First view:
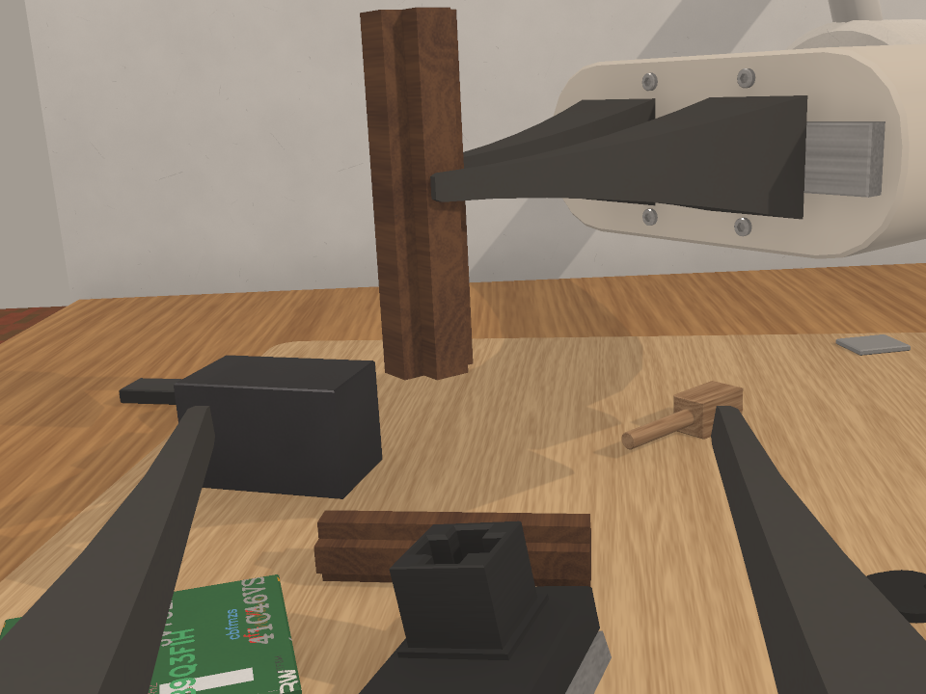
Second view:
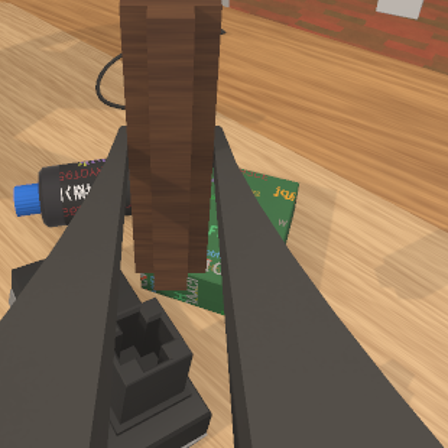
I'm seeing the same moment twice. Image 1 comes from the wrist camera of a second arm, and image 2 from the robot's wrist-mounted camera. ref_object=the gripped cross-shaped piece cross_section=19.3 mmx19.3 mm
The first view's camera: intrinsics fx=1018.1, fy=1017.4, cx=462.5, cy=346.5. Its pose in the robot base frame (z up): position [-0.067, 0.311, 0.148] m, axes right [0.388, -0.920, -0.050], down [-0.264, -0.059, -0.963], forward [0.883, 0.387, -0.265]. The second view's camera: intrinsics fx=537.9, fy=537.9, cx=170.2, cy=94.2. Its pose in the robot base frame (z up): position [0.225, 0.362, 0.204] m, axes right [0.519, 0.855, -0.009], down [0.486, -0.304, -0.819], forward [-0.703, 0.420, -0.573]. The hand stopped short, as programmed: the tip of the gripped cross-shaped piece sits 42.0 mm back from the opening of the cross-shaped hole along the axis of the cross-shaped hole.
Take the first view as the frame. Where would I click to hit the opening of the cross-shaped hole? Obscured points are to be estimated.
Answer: (456, 543)
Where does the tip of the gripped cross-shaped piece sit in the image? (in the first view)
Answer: (429, 368)
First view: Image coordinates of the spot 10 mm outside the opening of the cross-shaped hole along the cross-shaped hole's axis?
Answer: (447, 504)
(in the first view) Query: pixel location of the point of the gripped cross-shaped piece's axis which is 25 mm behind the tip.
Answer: (423, 263)
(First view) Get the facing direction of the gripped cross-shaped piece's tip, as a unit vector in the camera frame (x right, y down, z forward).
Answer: [0.05, 0.97, 0.25]
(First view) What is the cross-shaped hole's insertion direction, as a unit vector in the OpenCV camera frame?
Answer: [0.21, 0.96, 0.19]
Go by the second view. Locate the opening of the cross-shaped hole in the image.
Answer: (142, 337)
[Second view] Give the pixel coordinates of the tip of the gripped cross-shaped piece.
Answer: (170, 260)
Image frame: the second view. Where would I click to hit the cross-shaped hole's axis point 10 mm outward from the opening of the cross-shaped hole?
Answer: (145, 317)
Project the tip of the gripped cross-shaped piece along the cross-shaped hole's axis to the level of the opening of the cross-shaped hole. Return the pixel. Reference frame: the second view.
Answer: (152, 353)
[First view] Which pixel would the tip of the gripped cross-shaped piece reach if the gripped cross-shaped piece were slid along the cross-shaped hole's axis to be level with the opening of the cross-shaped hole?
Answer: (466, 532)
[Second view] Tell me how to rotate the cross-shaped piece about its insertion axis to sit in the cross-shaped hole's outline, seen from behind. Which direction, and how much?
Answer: Counterclockwise, 31 degrees
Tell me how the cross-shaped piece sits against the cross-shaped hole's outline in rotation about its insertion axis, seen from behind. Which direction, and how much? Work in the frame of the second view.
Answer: Clockwise, 31 degrees
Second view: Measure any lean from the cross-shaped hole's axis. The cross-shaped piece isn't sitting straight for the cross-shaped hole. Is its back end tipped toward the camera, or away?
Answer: Toward
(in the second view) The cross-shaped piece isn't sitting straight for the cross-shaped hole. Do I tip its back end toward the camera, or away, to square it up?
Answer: Away
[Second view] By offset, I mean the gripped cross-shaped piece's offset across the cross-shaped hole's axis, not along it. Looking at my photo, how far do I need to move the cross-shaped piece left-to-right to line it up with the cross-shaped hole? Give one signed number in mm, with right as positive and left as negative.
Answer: -4.1 mm
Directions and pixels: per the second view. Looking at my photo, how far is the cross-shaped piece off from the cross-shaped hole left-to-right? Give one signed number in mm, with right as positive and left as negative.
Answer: +4.1 mm
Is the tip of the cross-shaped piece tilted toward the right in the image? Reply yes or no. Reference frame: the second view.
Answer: yes
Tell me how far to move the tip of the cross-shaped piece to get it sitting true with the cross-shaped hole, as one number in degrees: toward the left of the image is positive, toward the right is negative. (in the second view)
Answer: 7°
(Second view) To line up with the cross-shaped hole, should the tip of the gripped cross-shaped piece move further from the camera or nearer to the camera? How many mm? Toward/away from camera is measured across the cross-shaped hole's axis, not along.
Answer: further, 4.9 mm
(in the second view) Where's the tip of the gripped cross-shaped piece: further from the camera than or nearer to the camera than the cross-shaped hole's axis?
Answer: nearer
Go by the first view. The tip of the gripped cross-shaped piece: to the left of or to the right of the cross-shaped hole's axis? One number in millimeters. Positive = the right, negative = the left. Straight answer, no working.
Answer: 3.0
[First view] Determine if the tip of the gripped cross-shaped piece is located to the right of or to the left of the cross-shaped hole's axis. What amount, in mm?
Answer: right, 3.0 mm
